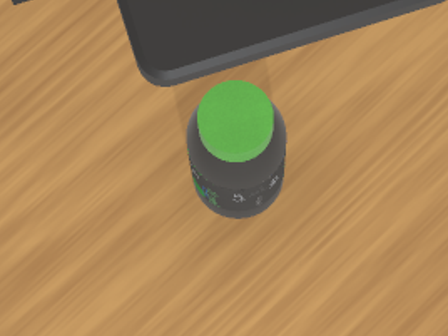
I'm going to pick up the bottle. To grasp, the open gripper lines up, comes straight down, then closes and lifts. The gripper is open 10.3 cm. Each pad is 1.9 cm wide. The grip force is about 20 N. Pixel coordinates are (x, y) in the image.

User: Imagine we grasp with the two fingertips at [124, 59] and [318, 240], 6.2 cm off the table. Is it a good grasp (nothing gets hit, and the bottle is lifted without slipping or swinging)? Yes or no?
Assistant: Yes
